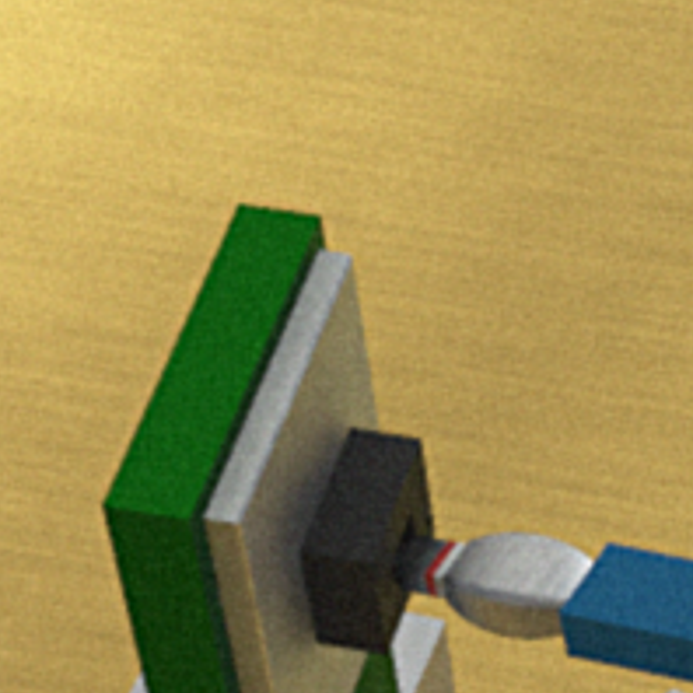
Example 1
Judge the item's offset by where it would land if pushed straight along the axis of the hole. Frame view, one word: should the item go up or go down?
up

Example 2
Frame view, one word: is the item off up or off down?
down

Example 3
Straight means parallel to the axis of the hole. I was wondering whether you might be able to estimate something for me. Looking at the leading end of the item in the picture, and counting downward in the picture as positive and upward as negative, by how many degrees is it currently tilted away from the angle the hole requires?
-2°

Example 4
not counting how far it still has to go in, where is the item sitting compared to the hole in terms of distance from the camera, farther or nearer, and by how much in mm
nearer, 2.4 mm

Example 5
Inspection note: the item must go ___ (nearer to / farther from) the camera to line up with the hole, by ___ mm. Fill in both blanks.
Farther from, 2.4 mm

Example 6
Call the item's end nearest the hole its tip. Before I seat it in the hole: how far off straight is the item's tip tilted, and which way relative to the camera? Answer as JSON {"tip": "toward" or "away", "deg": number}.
{"tip": "away", "deg": 12}

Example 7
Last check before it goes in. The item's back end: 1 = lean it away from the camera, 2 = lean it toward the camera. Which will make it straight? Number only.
1
